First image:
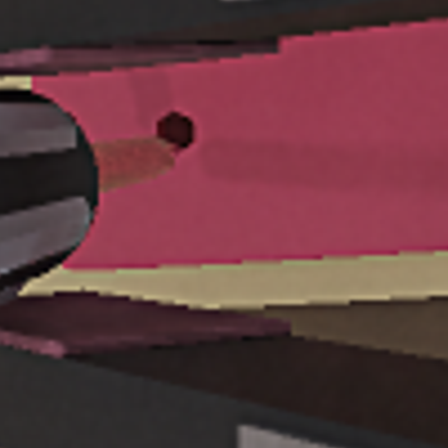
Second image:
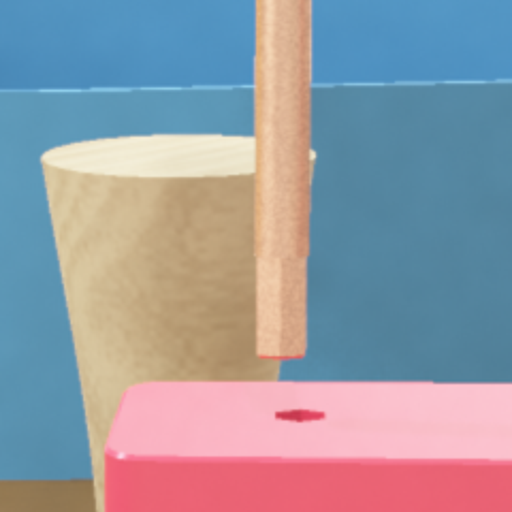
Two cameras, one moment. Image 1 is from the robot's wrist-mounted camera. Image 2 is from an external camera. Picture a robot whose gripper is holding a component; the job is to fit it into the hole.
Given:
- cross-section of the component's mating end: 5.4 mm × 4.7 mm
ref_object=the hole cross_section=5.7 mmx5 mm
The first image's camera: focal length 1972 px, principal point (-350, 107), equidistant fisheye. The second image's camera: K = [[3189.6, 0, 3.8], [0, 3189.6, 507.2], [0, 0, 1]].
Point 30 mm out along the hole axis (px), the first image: (140, 162)
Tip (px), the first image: (155, 156)
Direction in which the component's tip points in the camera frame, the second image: [0.01, 0.99, 0.16]
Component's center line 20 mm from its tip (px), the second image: (282, 153)
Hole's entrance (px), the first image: (175, 132)
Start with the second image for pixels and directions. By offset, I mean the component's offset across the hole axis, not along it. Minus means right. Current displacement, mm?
1.9 mm
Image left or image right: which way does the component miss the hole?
Image left
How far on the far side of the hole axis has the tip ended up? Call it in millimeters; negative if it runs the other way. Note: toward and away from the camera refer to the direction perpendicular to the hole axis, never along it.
-2.2
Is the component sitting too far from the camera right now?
No
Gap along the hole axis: 6.5 mm
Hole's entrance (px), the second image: (300, 415)
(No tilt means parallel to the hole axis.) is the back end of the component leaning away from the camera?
yes
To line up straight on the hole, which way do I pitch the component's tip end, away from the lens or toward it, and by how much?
Away from the lens, 5.6°
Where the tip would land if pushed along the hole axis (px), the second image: (280, 420)
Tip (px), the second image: (281, 356)
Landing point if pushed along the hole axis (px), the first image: (162, 150)
